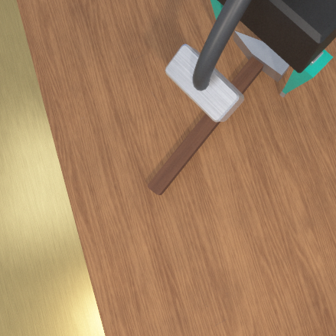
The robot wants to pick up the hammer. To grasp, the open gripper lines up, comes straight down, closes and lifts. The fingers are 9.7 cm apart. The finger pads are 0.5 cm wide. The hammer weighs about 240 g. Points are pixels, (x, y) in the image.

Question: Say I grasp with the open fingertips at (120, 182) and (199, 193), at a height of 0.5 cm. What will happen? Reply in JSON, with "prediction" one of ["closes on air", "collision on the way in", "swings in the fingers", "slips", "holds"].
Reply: {"prediction": "swings in the fingers"}
